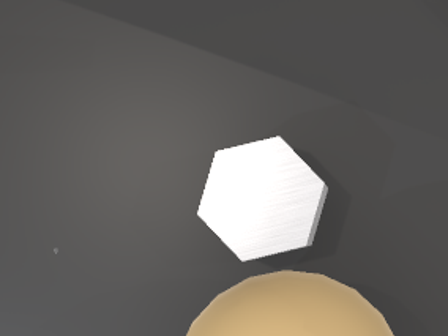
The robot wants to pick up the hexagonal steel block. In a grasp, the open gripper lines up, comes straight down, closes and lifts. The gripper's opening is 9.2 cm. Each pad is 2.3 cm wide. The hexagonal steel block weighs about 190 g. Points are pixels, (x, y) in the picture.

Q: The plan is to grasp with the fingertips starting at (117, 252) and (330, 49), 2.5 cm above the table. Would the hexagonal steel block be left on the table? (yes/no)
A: yes
